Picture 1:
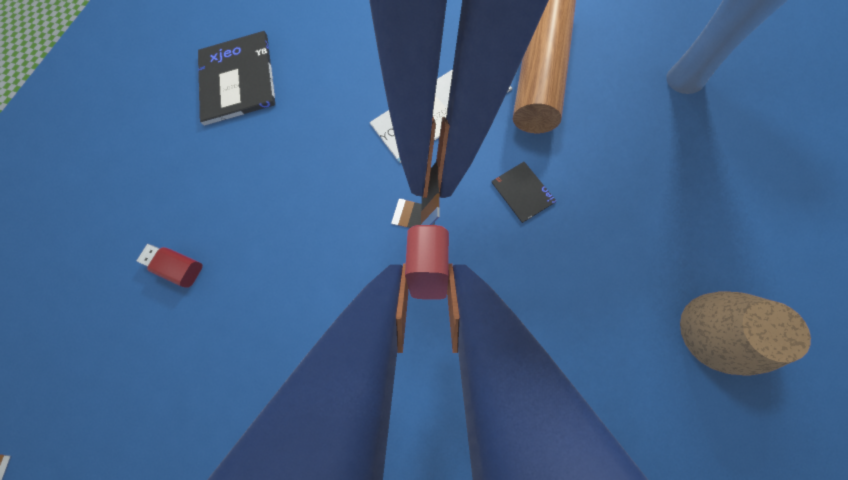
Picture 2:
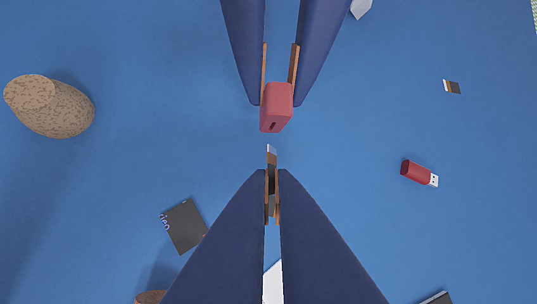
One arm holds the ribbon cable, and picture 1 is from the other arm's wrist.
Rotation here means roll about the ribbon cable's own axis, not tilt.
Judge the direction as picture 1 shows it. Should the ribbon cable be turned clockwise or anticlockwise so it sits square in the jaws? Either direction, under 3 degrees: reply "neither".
anticlockwise

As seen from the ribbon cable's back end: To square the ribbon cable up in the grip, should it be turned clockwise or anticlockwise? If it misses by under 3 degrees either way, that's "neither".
clockwise
